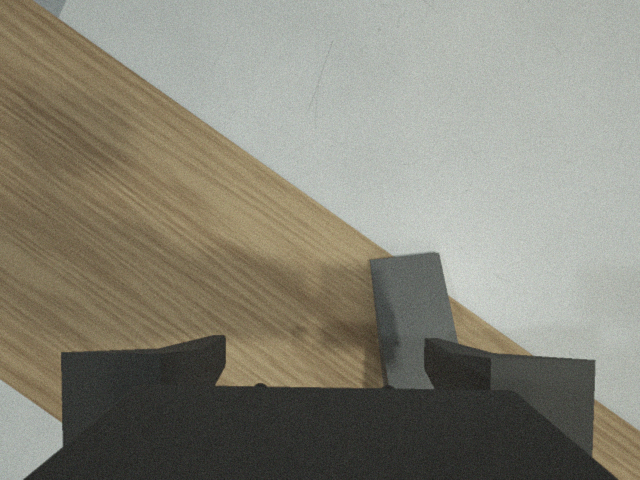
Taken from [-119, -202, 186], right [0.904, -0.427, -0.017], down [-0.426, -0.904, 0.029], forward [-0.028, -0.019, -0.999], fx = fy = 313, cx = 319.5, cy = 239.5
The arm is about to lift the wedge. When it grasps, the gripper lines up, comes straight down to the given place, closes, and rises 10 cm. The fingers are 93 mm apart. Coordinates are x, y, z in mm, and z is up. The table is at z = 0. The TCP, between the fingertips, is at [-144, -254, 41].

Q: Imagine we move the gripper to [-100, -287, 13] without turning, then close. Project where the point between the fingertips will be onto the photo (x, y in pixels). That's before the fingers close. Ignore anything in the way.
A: [422, 353]

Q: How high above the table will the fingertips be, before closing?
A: 13 mm

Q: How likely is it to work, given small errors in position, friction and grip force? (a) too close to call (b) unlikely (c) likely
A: c

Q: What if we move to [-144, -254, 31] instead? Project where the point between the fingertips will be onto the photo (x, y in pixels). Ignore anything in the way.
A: [324, 344]

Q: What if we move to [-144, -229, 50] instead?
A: [298, 309]
